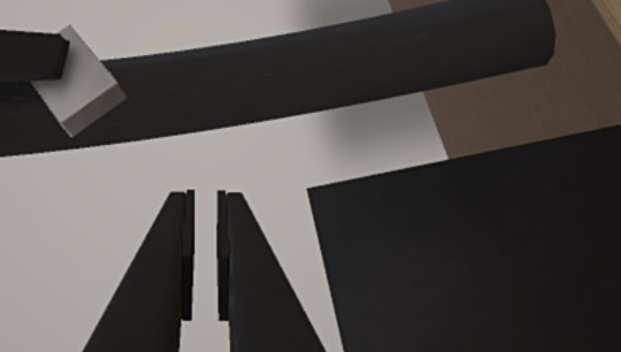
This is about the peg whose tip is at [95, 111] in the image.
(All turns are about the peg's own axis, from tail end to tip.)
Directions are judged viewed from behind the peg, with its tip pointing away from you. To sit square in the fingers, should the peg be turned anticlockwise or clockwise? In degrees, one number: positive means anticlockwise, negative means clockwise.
-4
